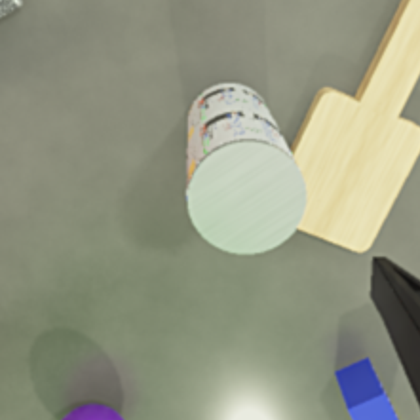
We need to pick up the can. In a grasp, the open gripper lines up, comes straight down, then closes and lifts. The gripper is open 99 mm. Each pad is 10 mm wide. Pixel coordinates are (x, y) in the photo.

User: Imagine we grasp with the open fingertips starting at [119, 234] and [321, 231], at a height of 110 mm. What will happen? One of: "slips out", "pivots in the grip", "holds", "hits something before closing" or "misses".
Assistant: slips out
